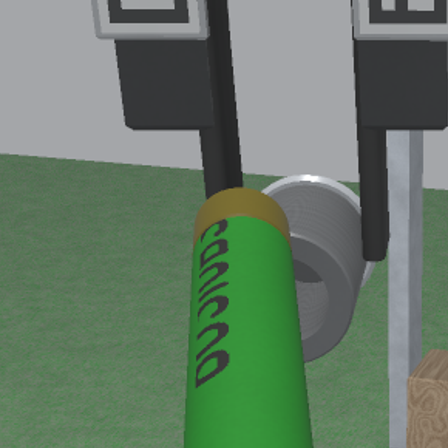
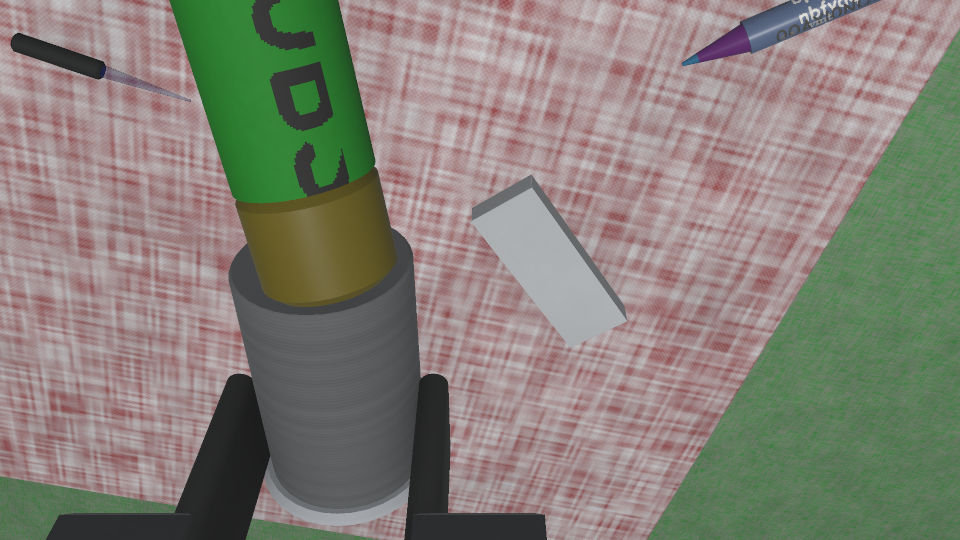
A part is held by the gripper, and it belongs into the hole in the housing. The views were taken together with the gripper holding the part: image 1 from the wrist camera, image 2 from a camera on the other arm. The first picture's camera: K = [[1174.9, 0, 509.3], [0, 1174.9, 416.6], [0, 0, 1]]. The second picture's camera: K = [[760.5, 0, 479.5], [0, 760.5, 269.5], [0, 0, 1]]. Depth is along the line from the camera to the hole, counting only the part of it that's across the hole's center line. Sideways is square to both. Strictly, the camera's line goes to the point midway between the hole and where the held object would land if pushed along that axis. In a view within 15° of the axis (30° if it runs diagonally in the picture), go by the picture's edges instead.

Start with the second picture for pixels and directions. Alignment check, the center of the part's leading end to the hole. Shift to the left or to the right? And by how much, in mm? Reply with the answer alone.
left, 0.9 mm

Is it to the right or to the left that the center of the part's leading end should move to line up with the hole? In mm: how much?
left, 0.9 mm

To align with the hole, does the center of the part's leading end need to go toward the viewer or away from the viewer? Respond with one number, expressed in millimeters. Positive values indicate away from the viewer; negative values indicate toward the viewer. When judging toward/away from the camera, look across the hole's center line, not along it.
13.9

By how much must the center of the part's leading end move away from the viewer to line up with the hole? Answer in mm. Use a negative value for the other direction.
13.9

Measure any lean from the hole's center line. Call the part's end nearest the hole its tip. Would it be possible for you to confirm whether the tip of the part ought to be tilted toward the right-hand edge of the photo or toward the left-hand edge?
It ought to be tilted toward the left-hand edge.

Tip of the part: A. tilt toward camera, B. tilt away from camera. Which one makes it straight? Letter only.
B

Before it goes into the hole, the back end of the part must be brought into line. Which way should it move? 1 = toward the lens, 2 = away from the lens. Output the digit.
1

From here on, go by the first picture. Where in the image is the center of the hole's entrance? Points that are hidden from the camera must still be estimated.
(284, 300)

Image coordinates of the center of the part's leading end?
(242, 228)

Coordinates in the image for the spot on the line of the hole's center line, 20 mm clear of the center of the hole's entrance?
(264, 345)

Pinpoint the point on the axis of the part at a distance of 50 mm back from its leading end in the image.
(248, 419)

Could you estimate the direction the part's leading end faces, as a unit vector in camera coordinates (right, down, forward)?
[-0.20, -0.55, 0.81]

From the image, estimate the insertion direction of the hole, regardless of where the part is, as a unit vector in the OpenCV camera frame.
[-0.04, -0.40, 0.91]

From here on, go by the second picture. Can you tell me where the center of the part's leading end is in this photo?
(332, 278)

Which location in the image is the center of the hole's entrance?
(322, 259)

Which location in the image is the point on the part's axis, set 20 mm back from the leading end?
(277, 77)

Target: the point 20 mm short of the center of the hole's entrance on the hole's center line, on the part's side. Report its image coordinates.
(298, 101)

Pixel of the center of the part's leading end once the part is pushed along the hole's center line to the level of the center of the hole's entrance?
(340, 332)

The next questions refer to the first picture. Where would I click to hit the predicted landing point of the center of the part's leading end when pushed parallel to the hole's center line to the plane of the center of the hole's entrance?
(250, 216)
